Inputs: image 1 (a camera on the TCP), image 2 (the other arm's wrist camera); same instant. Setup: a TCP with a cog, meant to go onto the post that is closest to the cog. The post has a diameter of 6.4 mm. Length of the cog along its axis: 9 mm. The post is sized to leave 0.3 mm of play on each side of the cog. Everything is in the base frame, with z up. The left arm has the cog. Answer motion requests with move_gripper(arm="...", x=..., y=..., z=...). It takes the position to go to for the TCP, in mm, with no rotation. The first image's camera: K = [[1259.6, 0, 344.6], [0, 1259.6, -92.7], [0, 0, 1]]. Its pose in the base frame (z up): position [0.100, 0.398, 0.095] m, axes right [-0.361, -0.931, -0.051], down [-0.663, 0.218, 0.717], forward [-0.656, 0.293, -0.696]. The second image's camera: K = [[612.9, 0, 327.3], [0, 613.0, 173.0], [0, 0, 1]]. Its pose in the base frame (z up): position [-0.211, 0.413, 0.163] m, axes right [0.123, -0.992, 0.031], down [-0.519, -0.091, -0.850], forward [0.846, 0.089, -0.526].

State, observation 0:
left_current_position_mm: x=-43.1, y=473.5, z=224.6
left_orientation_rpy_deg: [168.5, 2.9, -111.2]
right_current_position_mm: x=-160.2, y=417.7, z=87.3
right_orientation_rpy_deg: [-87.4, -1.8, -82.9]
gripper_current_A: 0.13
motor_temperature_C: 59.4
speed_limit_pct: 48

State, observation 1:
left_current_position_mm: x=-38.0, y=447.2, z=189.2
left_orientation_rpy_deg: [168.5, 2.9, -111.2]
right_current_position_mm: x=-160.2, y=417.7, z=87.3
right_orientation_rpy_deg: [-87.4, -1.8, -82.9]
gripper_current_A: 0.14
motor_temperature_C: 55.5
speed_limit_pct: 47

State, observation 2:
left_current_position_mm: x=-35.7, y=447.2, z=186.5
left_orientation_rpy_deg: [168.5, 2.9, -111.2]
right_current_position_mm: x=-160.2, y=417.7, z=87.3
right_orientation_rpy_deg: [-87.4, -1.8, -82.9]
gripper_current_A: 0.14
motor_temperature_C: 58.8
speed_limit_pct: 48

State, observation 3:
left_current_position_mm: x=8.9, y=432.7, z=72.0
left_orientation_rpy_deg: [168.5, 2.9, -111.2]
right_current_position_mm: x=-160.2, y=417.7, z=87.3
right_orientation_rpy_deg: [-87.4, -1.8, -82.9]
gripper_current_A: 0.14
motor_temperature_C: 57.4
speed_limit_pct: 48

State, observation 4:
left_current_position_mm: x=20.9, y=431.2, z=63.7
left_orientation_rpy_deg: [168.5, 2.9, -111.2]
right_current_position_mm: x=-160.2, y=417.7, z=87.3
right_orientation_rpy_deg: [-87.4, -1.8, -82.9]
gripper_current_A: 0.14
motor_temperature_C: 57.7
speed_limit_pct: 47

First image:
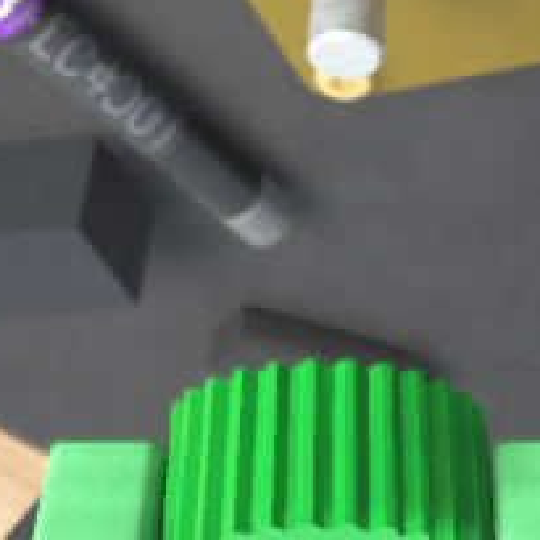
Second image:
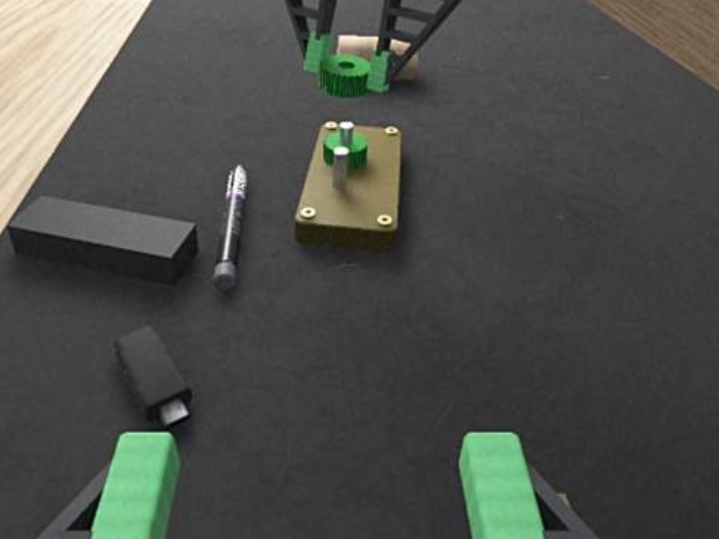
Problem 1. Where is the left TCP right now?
x=20.9, y=431.2, z=63.7

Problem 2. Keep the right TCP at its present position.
move_gripper(arm="right", x=-160.2, y=417.7, z=87.3)

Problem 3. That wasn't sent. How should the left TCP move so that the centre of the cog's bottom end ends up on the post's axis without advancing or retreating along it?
move_gripper(arm="left", x=21.4, y=431.4, z=63.7)
